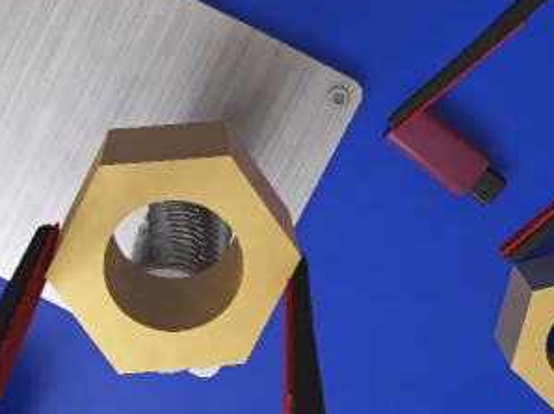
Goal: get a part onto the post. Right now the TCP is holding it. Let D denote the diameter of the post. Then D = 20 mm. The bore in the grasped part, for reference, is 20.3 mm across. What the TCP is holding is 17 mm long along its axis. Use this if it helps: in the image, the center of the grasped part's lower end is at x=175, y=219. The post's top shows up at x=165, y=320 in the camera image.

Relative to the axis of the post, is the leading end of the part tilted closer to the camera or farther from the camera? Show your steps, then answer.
Leading end at x=175, y=219
10 mm back along its center line: x=174, y=245
If it were straight, that would be at x=168, y=240
The difference has a component of 3.9 px farther from the camera
At about 6.42 px/mm, that's 3.9 / 6.42 = 0.6 mm
Its back end leans asin(0.6 / 10) = 3° that way, so its leading end points closer to the camera
So: closer

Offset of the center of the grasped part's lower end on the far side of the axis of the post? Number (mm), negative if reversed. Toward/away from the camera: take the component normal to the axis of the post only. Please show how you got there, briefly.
Leading end at x=175, y=219, post at x=165, y=320
Gap along the axis ≈ 5.8 mm
Pushed straight on, it lands at x=178, y=207
Its miss has a component of 112.7 px closer to the camera
Scale that way ≈ 5.76 px/mm
Offset = 112.7 / 5.76 = 19.6 mm
So: -19.6
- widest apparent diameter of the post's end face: 107 px
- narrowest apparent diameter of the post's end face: 102 px
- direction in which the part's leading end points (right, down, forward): [-0.03, -0.16, 0.99]
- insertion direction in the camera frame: [0.04, -0.08, 1.00]
